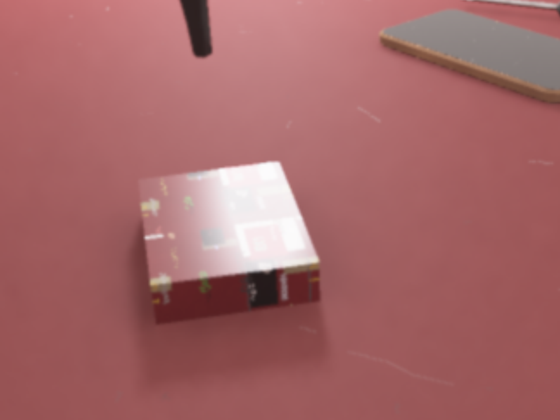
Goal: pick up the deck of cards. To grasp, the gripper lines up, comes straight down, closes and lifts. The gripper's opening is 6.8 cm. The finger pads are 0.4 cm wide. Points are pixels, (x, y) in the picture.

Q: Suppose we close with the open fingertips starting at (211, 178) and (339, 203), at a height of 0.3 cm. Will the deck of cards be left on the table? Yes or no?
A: Yes
